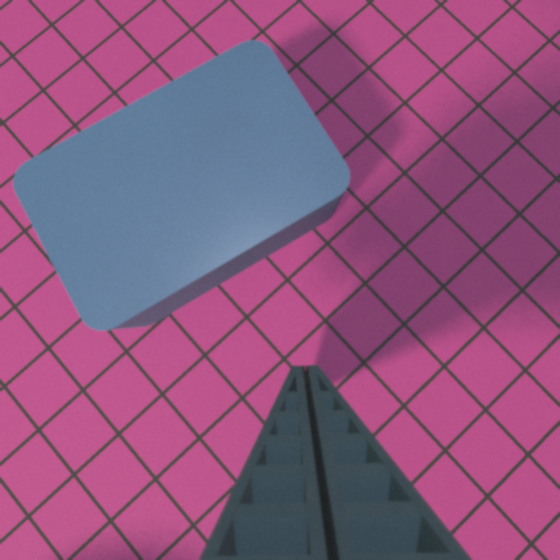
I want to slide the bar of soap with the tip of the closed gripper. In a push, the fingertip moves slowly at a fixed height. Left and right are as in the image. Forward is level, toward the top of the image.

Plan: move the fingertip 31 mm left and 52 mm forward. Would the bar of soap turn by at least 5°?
No.

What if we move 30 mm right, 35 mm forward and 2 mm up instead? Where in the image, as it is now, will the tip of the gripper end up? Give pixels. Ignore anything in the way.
(397, 275)
